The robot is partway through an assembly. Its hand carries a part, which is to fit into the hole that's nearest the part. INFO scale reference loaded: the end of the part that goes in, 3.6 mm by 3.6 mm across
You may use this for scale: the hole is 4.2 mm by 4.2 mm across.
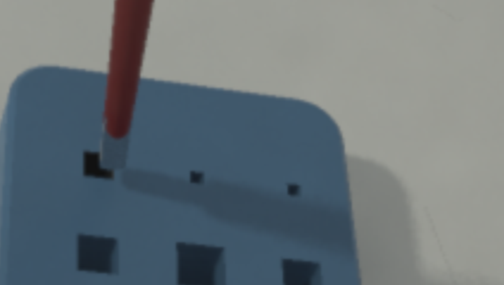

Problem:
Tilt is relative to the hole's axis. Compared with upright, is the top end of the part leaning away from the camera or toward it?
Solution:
toward
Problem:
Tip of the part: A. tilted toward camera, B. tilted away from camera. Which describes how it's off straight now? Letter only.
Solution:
B
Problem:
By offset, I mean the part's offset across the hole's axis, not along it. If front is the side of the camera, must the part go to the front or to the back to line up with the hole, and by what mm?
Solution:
To the back, 1 mm.
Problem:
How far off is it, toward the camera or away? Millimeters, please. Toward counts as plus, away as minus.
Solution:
+1 mm
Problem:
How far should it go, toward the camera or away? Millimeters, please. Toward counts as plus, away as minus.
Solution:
-1 mm
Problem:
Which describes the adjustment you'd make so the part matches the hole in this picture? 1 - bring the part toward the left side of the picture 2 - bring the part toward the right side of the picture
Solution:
1
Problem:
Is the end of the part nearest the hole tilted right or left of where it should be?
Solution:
right
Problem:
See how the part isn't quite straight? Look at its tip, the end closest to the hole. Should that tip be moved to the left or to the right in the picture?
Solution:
Left
